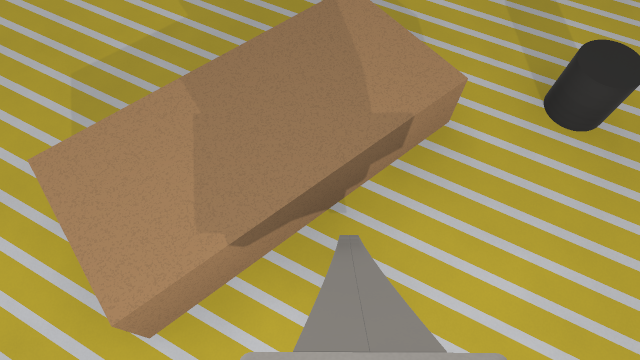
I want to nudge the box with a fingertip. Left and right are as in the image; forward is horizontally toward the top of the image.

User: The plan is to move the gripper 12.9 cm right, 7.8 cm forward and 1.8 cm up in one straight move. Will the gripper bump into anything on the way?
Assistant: Yes.
